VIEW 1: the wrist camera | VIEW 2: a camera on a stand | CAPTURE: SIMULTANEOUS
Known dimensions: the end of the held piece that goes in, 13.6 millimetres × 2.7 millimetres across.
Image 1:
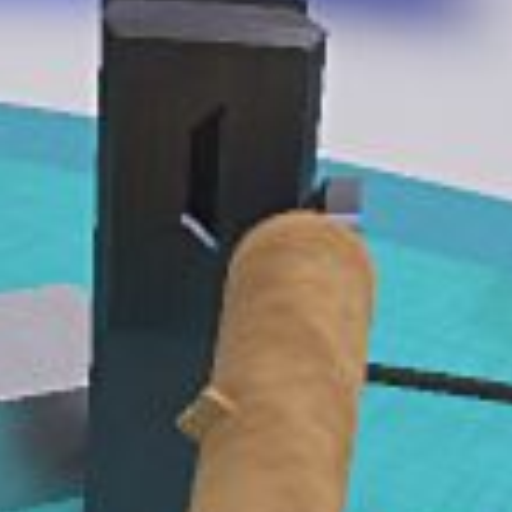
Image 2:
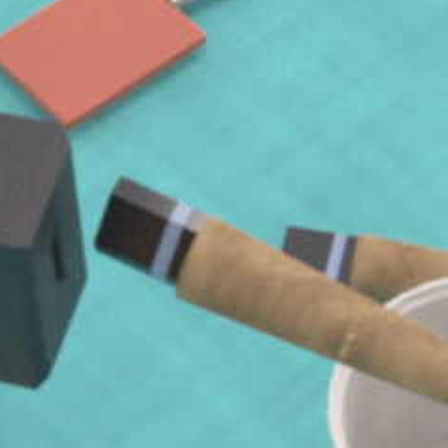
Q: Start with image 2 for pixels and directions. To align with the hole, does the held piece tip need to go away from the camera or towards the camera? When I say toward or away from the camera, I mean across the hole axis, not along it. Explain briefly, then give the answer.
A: Image 2: leading end at (104, 215), hole at (58, 257)
Image 1: leading end at (310, 213), hole at (203, 175)
Let g be the gap along the axis, d the offset away from image 2's camera, and s the offset downward in image 2
s ≈ -7.8 mm
In image 2 it looks 5.7 mm out along the axis: 0.97 g + 0.25 d = 5.7
In image 1 it looks 5.3 mm out along the axis: 0.24 g + 0.88 d + 0.41 s = 5.3
Solving: g = 3.6 mm, d = 8.7 mm
So: Towards
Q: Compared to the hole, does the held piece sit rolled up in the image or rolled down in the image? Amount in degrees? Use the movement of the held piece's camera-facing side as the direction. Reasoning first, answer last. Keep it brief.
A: Across its leading end, its midline runs from (92, 248) to (116, 181)
Matched to the hole, that would run from (101, 237) to (107, 192)
So it's rolled about 33° up in the image
So: 33 degrees up
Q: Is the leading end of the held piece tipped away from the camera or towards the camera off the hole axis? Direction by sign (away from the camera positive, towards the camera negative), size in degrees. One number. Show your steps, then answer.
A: If it were straight, the held piece would be seen about 76° from end-on
It's seen about 78° from end-on
Its rear end leans 78 - 76 = 2° away from the camera, so its leading end points towards the camera
So: -2
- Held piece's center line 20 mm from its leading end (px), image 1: (298, 303)
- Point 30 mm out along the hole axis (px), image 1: (215, 263)
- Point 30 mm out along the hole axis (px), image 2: (247, 297)
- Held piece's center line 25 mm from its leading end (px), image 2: (248, 281)
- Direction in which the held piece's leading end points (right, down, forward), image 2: [-0.90, -0.42, 0.08]
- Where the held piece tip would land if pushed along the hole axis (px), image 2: (82, 210)
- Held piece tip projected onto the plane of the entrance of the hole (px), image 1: (306, 204)
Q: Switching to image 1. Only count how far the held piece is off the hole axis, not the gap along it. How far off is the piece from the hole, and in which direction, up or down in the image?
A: 2.4 mm down
